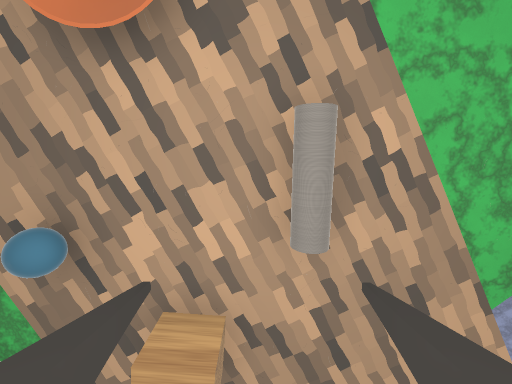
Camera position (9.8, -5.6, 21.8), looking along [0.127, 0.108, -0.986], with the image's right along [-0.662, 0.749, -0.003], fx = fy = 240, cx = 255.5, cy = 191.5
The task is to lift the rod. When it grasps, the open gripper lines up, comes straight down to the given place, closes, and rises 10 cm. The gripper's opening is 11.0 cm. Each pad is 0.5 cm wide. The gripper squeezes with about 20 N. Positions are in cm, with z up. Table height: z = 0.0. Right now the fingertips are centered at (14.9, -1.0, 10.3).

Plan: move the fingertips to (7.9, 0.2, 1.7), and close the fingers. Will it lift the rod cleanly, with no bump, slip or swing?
Yes
